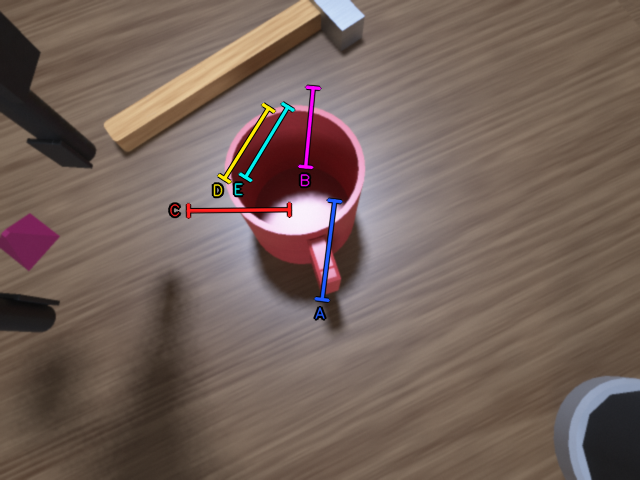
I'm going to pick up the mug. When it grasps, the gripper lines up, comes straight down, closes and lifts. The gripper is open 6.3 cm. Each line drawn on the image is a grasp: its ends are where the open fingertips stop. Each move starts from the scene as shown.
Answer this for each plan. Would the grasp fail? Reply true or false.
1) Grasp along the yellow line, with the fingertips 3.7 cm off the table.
true
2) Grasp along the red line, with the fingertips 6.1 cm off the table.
false
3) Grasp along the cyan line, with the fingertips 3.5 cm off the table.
true
